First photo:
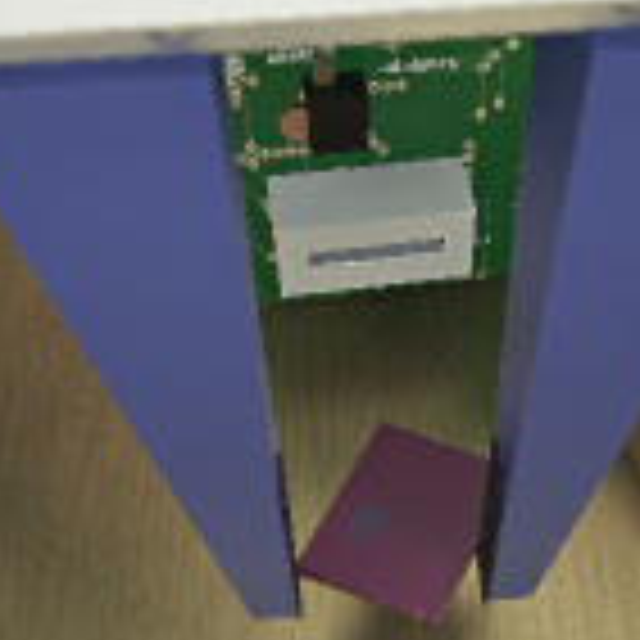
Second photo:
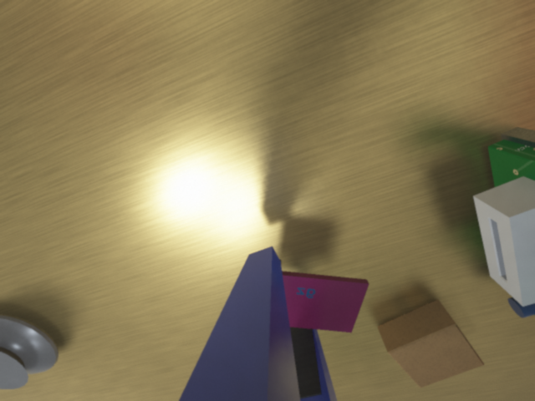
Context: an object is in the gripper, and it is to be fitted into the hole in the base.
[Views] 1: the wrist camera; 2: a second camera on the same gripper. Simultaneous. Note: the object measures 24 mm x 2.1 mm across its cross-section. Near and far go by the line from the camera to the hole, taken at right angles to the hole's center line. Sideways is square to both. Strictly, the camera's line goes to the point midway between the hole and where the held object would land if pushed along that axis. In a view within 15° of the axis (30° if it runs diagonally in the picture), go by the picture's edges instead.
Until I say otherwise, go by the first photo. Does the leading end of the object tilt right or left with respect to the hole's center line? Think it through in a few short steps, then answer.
Leading end at (448, 448)
30 mm back along its center line: (370, 587)
If it were straight, that would be at (483, 600)
The difference has a component of 107.3 px left
At about 6.58 px/mm, that's 107.3 / 6.58 = 16.3 mm
Its tail end leans asin(16.3 / 30) = 33° that way, so its leading end points right
So: Right
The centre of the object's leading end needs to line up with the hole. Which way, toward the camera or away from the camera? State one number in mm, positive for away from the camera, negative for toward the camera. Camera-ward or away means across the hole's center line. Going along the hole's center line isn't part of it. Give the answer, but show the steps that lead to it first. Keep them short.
The first photo: leading end at (448, 448), hole at (376, 254)
The second photo: leading end at (359, 307), hole at (498, 251)
Let g be the gap along the axis, d the offset away from the first photo's camera, and s the offset to the right in the first photo
s ≈ 4.5 mm
In the first photo it looks 29.7 mm out along the axis: 0.63 g + 0.78 d - 0.01 s = 29.7
In the second photo it looks 43.8 mm out along the axis: 0.93 g + 0.29 d + 0.22 s = 43.8
Solving: g = 45.6 mm, d = 1.3 mm
So: -1.3
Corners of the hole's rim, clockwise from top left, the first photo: (308, 255), (444, 239), (443, 252), (309, 268)
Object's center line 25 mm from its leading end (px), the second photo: (289, 300)
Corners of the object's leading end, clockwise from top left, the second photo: (367, 279), (369, 283), (352, 332), (350, 327)
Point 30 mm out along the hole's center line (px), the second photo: (400, 284)
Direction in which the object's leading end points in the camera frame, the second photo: [0.99, 0.10, 0.02]
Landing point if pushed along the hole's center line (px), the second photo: (498, 261)
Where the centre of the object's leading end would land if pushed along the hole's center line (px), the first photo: (402, 253)
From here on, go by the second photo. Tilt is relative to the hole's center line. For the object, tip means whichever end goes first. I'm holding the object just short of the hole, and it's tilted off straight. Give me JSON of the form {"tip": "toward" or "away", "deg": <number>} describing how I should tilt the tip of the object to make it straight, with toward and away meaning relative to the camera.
{"tip": "toward", "deg": 27}
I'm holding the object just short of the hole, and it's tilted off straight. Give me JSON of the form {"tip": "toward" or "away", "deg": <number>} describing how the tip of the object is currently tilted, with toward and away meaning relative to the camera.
{"tip": "away", "deg": 27}
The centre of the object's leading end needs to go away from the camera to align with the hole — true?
No
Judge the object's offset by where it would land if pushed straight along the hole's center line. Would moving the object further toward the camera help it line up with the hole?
Yes
